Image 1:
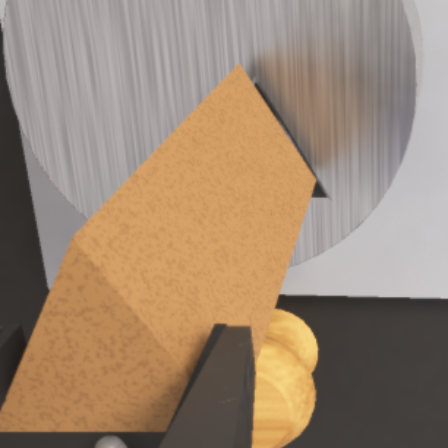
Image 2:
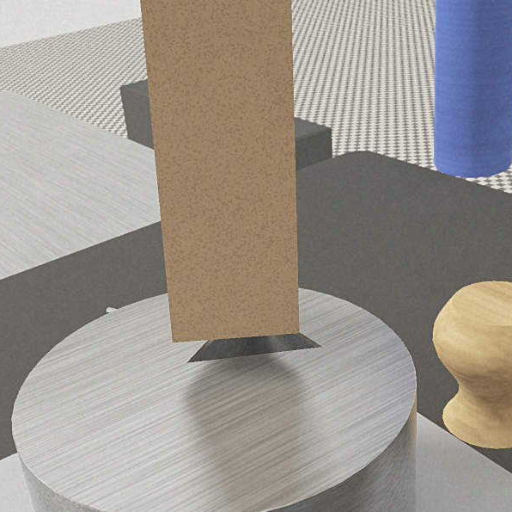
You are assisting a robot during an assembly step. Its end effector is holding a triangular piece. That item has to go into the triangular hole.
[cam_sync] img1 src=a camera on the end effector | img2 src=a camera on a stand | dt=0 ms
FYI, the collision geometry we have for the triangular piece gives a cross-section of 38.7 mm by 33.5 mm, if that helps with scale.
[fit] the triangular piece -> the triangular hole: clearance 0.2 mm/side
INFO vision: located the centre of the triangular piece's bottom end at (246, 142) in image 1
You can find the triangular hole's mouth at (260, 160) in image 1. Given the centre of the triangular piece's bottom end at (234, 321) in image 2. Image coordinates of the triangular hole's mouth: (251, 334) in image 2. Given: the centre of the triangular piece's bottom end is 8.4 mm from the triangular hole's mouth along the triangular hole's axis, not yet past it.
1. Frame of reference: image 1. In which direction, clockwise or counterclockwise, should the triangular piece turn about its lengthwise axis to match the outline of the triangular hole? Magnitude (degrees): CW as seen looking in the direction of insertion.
0°
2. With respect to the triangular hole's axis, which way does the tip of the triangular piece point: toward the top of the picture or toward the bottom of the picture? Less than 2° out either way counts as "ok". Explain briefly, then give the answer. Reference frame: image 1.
Tip at (246, 142)
50 mm back along its center line: (208, 203)
If it were straight, that would be at (198, 186)
The difference has a component of 17.2 px toward the bottom of the picture
At about 4.22 px/mm, that's 17.2 / 4.22 = 4.1 mm
Its rear end leans asin(4.1 / 50) = 5° that way, so its tip points toward the top of the picture
Answer: up
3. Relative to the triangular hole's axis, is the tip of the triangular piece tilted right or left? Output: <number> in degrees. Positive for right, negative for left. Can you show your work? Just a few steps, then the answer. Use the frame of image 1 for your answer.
Tip at (246, 142)
50 mm back along its center line: (208, 203)
If it were straight, that would be at (198, 186)
The difference has a component of 8.0 px right
At about 4.27 px/mm, that's 8.0 / 4.27 = 1.9 mm
Its rear end leans asin(1.9 / 50) = 2° that way, so its tip points left
Answer: -2
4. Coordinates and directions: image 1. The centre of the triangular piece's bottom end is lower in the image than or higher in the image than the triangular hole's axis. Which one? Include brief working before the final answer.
Tip at (246, 142), triangular hole at (260, 160)
Gap along the axis ≈ 8.4 mm
Pushed straight in, it lands at (253, 136)
Its miss has a component of 23.4 px toward the top of the picture
Scale that way ≈ 3.35 px/mm
Offset = 23.4 / 3.35 = 7.0 mm
Answer: higher
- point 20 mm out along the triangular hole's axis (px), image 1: (245, 176)
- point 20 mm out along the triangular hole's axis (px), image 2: (246, 280)
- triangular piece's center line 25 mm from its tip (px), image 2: (229, 247)
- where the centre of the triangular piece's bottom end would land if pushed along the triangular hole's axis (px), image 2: (236, 344)
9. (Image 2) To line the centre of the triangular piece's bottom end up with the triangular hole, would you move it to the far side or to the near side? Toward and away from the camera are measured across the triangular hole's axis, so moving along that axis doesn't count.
far side
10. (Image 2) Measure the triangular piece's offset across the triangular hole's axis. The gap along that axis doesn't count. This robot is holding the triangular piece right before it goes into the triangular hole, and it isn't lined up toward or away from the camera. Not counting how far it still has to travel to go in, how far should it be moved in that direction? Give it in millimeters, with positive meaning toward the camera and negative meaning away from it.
-4.9 mm
